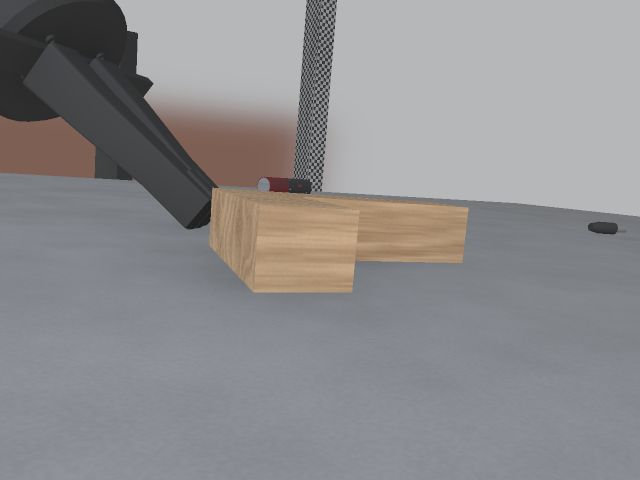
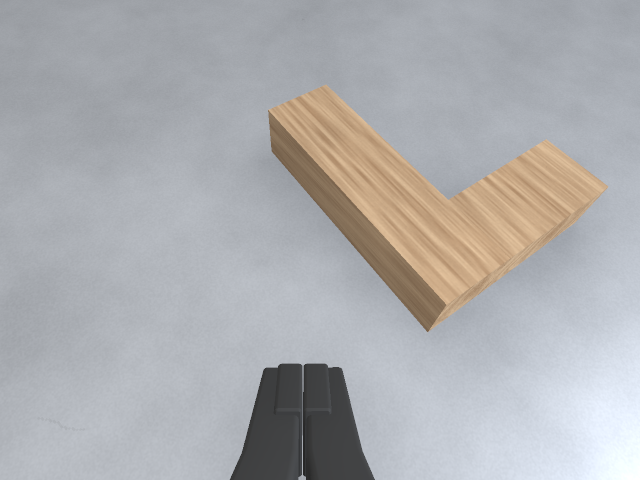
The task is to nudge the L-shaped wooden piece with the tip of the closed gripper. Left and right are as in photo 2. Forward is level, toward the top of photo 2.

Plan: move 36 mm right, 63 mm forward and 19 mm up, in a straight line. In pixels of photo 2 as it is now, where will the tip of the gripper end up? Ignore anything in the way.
[420, 176]

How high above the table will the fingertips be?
27 mm

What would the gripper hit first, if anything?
The L-shaped wooden piece
